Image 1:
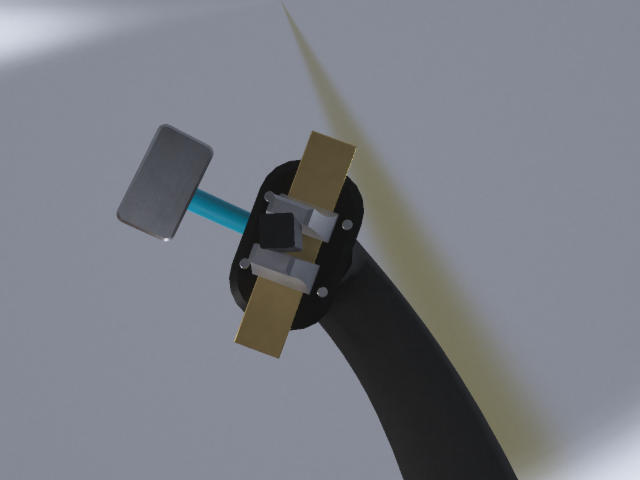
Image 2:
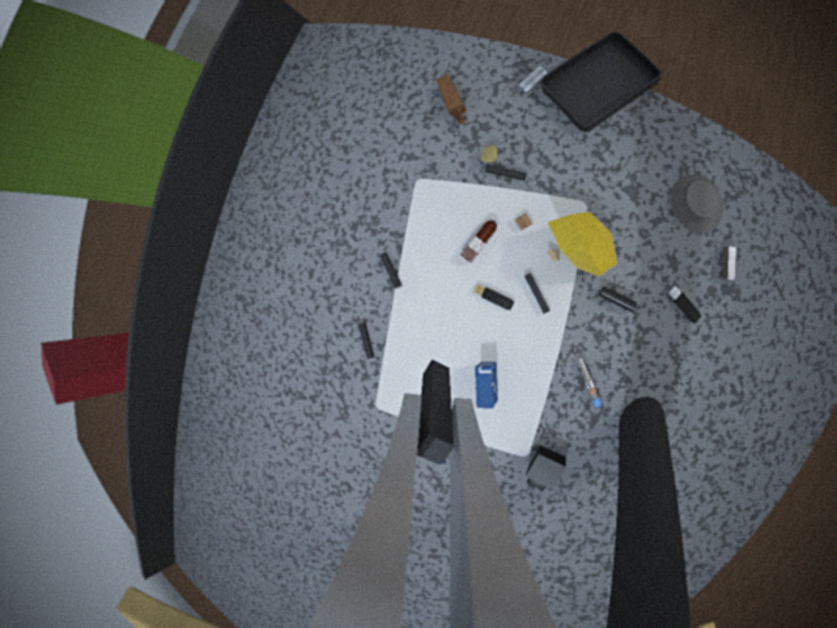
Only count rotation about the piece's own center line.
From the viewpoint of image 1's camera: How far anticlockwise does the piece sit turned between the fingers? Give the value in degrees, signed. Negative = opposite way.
23
